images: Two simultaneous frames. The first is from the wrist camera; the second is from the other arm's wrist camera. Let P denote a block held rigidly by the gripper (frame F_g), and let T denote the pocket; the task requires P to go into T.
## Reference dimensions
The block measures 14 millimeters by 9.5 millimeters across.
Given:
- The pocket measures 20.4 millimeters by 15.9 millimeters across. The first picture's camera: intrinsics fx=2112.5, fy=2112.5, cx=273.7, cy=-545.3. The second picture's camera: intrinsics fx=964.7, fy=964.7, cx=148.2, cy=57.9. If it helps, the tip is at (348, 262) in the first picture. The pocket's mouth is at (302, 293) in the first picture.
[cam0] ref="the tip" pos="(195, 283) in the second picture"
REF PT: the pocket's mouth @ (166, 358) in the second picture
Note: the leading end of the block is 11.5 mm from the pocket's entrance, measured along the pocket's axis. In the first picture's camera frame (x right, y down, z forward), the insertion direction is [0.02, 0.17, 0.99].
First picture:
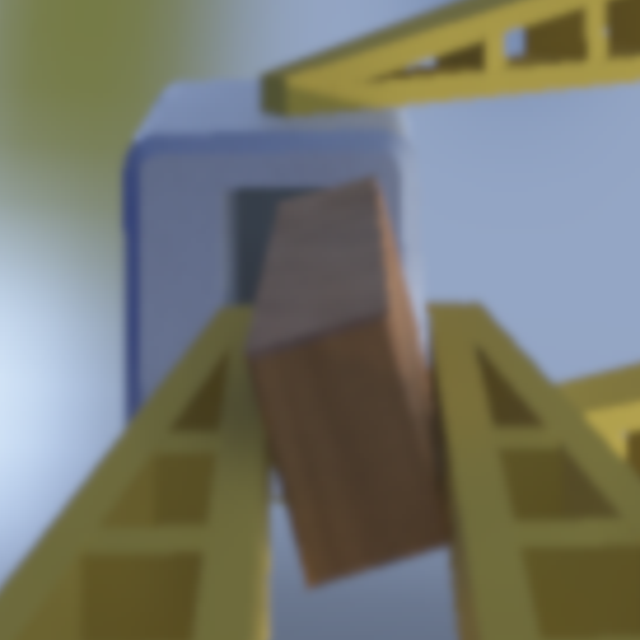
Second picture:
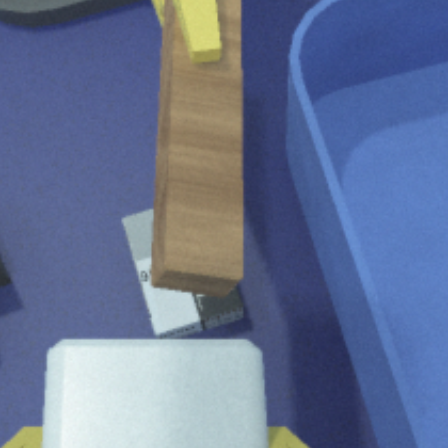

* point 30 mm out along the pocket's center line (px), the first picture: (299, 371)
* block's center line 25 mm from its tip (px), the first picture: (348, 309)
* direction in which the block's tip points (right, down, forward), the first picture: [0.03, 0.21, 0.98]
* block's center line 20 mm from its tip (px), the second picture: (198, 181)
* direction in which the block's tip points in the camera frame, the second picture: [-0.05, 0.81, -0.58]
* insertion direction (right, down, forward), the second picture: [0.00, 0.82, -0.57]
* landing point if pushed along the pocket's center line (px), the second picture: (197, 349)
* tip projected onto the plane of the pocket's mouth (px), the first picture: (347, 238)
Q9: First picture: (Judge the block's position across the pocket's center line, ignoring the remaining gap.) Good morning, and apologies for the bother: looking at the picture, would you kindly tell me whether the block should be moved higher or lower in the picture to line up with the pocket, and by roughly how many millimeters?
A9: Lower, by 5.3 mm
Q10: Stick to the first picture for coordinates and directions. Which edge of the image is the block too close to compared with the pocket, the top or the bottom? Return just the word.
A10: top
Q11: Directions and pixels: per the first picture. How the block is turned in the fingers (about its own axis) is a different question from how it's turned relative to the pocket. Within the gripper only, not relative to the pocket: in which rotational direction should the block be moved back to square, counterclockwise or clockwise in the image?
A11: Clockwise
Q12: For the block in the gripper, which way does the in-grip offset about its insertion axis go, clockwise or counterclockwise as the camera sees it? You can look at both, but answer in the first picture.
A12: counterclockwise
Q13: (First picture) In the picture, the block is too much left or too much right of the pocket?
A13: Too much right
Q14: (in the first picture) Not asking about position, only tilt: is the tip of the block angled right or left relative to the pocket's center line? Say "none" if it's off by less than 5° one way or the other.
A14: none
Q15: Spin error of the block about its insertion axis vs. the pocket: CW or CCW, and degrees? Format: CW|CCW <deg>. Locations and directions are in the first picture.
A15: CCW 15
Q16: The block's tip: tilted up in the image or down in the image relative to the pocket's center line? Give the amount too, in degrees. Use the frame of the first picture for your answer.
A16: 3° down
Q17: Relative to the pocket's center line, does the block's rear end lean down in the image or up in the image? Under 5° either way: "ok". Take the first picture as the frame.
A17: ok
